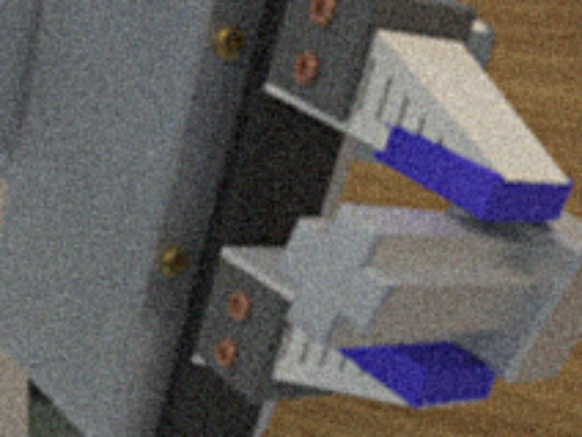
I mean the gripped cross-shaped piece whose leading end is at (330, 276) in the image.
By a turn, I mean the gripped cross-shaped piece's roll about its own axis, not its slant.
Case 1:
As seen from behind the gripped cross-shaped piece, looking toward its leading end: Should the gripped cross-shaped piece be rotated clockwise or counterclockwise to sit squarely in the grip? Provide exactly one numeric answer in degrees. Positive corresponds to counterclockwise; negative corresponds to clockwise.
-6
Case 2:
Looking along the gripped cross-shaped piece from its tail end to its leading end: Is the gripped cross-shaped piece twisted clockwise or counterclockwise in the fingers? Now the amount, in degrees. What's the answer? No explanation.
counterclockwise, 6°
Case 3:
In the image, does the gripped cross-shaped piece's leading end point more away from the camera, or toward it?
toward
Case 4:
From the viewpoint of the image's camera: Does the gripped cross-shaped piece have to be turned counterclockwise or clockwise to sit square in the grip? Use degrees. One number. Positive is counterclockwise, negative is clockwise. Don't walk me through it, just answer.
6
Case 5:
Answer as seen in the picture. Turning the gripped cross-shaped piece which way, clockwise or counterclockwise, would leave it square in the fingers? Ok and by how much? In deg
counterclockwise, 6°
